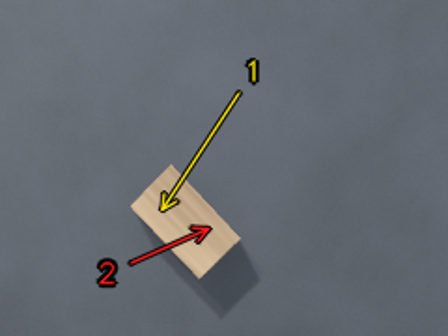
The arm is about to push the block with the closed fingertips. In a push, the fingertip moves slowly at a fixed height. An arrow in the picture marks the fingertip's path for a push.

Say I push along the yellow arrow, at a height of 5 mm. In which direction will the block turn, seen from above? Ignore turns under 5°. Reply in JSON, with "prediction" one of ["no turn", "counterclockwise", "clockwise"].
{"prediction": "counterclockwise"}

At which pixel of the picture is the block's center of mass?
[186, 223]

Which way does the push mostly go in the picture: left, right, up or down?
down

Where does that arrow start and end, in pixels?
From [239, 92] to [162, 209]
